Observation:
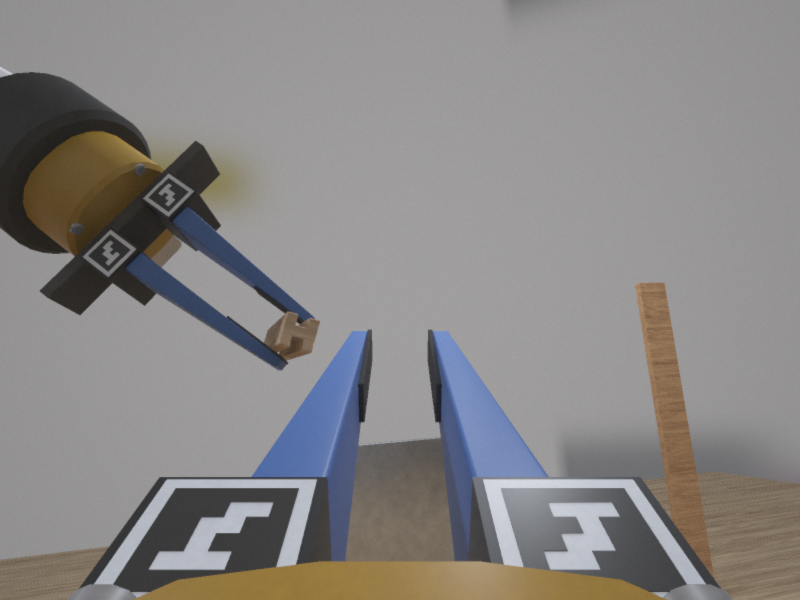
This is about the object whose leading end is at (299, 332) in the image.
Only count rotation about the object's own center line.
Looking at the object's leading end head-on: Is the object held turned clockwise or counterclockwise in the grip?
Counterclockwise

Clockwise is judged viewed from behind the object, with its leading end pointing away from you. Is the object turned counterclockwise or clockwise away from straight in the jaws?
Clockwise

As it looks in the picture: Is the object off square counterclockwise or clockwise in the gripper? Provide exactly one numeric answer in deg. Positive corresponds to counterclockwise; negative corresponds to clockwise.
23.3
